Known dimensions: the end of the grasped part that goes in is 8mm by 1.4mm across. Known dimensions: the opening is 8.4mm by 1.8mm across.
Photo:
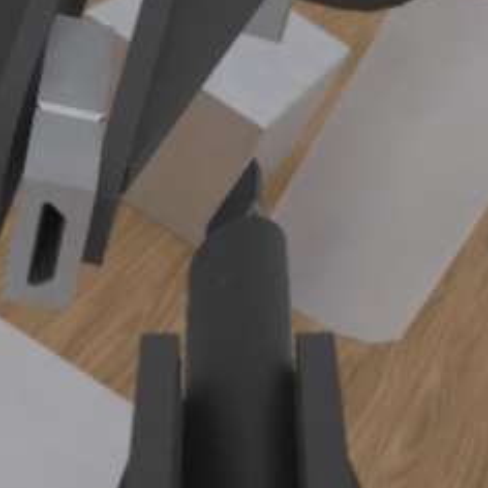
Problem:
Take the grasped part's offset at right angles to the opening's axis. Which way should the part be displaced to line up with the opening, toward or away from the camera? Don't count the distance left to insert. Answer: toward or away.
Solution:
away
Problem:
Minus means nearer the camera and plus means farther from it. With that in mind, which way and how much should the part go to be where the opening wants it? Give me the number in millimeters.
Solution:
+7.0 mm
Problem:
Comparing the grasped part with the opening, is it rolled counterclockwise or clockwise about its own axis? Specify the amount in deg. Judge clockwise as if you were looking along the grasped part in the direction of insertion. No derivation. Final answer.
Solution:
clockwise, 17°
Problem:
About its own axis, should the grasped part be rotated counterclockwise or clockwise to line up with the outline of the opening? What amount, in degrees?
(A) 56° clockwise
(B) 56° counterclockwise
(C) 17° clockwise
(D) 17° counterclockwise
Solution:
D
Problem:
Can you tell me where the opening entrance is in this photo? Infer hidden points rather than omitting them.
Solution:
[47, 246]
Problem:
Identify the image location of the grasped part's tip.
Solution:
[236, 194]
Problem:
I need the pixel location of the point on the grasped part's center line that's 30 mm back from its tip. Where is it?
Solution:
[238, 416]
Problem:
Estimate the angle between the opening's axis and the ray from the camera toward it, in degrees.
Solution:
34°
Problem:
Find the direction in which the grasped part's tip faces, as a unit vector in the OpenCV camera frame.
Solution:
[-0.01, -0.63, 0.78]
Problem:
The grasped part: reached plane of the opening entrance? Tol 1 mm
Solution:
yes
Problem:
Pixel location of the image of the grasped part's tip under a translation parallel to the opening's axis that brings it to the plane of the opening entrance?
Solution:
[236, 193]
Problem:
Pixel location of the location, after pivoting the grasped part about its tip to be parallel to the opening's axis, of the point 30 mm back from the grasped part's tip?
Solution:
[238, 416]
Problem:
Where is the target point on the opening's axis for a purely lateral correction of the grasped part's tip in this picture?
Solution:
[46, 247]
